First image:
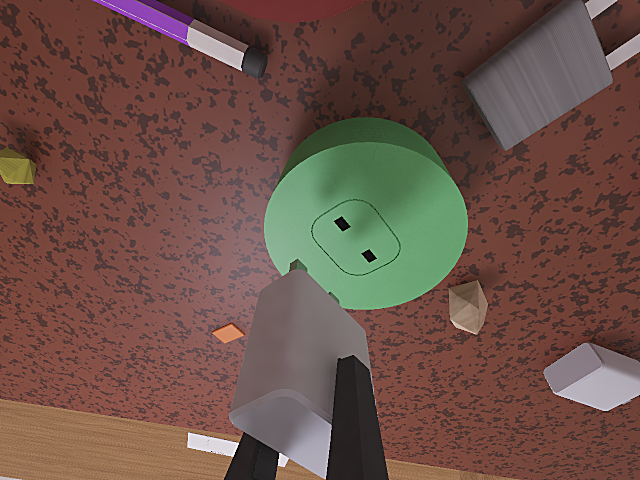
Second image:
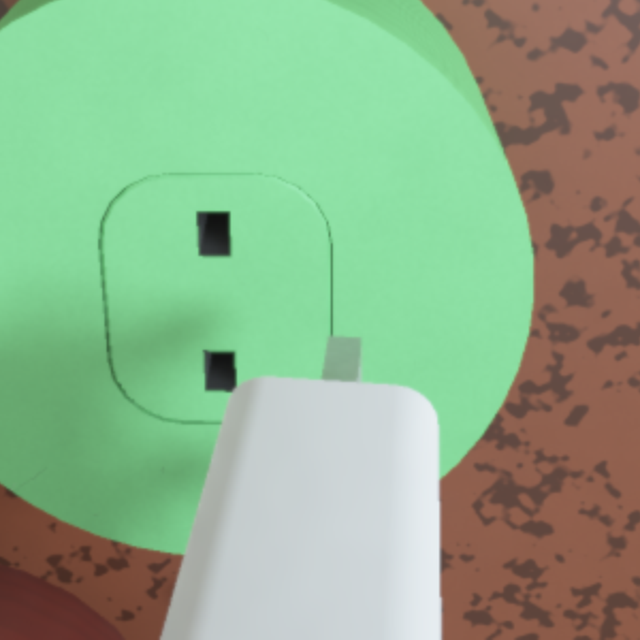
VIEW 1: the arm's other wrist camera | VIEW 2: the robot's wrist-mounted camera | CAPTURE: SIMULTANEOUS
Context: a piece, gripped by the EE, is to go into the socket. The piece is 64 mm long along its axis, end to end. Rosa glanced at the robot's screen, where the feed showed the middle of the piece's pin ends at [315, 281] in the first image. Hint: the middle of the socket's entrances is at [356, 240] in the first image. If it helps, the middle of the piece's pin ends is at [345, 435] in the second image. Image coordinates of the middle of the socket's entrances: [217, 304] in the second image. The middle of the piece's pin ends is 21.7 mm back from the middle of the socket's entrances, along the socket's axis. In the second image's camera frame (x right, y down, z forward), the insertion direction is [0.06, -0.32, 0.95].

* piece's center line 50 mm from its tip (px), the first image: [312, 392]
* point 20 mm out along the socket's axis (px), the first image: [356, 268]
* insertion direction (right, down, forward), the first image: [0.08, -0.58, 0.81]
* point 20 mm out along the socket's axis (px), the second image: [202, 391]
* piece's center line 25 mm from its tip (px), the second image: [327, 594]
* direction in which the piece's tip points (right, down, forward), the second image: [0.15, -0.31, 0.94]
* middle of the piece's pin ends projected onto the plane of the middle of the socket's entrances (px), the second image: [342, 335]
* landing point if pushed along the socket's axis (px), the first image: [319, 250]
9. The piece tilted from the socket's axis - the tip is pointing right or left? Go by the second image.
right
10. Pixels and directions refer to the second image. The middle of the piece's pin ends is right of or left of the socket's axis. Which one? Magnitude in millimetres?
right, 17.8 mm
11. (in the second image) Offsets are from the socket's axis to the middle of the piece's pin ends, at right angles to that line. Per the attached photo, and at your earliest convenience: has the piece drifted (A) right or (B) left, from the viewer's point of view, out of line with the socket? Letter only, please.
A
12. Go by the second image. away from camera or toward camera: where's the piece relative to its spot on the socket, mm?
away from camera, 3.4 mm
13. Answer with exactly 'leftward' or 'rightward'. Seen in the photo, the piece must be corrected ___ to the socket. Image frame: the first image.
rightward
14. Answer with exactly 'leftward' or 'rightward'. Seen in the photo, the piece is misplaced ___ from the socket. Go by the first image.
leftward
